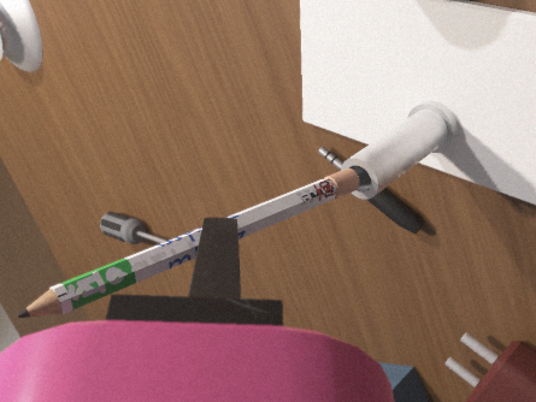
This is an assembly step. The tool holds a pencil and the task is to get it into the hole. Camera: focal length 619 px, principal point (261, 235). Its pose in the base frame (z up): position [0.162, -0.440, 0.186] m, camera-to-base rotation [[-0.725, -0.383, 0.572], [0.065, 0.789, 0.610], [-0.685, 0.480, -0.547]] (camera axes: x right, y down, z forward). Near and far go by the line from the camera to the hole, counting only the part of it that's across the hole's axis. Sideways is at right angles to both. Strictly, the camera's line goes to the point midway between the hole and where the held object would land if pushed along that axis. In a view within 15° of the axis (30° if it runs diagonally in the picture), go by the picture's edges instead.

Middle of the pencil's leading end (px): (353, 178)
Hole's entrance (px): (359, 178)
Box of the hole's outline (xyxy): [347, 165, 371, 192]
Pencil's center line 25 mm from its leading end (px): (292, 203)
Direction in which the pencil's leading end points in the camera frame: [0.80, -0.34, 0.50]
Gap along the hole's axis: 1.6 mm
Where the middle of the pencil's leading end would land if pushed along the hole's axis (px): (356, 176)

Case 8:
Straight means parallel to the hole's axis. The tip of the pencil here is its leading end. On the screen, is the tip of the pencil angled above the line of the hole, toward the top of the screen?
No

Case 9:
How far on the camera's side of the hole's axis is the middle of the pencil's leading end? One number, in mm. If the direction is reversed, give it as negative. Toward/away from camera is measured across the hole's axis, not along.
-0.3

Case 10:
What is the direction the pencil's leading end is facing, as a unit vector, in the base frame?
[-0.16, 0.08, -0.98]

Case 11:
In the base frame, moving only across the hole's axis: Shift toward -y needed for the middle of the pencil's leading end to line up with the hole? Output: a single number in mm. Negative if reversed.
-0.5

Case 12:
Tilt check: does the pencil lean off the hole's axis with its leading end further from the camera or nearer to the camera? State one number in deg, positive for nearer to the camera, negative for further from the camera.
3

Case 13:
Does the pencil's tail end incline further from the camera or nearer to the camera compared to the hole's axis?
Further

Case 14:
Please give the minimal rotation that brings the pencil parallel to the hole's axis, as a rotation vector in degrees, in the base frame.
[-5, -9, 0]

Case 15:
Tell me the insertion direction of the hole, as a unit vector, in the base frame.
[0.00, 0.00, -1.00]

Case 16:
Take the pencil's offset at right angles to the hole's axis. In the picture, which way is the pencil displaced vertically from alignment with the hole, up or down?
Up
